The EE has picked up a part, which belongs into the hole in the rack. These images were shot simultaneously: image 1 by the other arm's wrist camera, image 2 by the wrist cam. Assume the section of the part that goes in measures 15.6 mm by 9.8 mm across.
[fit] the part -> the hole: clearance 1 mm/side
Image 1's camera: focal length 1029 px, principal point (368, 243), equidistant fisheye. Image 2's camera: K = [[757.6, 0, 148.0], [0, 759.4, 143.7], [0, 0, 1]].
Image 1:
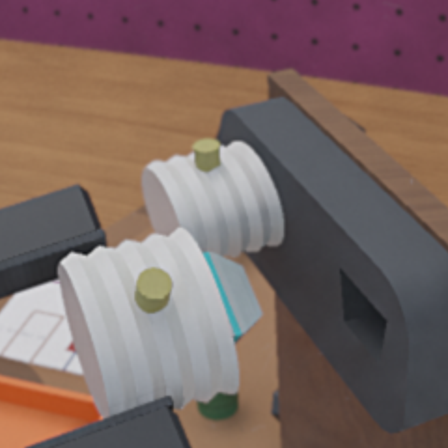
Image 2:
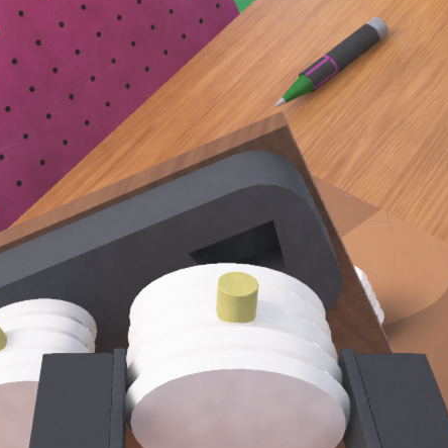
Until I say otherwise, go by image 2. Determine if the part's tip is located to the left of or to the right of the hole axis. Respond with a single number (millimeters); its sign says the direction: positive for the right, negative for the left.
-3.9

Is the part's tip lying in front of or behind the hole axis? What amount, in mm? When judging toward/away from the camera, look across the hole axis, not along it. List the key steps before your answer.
Image 2: tip at (224, 287), hole at (242, 258)
Image 1: tip at (249, 298), hole at (361, 318)
Let g be the gap along the axis, d the offset away from image 2's camera, and s the offset to the right in image 2
s ≈ -3.9 mm
In image 2 it looks 4.1 mm out along the axis: 0.61 g + 0.79 d + 0.02 s = 4.1
In image 1 it looks 17.1 mm out along the axis: 0.92 g + 0.33 d - 0.19 s = 17.1
Solving: g = 22.0 mm, d = -11.7 mm
=> 11.7 mm in front

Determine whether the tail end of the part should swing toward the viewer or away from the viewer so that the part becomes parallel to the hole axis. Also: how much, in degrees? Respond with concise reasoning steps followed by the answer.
If it were straight, the part would be seen about 39° from end-on
It's seen about 37° from end-on
Its tail end leans 39 - 37 = 2° toward the viewer, so its tip points away from the viewer
=> 2° away

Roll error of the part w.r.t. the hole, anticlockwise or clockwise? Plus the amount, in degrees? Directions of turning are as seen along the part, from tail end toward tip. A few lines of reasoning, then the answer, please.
Across its tip, its midline runs from (196, 286) to (252, 287)
Matched to the hole, that would run from (198, 296) to (249, 277)
So it's rolled about 27° clockwise
=> 27° clockwise

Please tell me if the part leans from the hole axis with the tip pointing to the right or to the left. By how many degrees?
1° right
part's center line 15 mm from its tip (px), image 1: (166, 320)
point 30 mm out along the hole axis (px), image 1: (210, 367)
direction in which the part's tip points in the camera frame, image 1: [0.87, -0.22, 0.43]
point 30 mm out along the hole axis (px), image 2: (260, 371)
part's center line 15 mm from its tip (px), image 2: (230, 349)
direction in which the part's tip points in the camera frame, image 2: [0.03, -0.44, 0.90]
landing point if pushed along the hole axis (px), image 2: (215, 213)
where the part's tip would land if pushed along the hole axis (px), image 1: (362, 264)
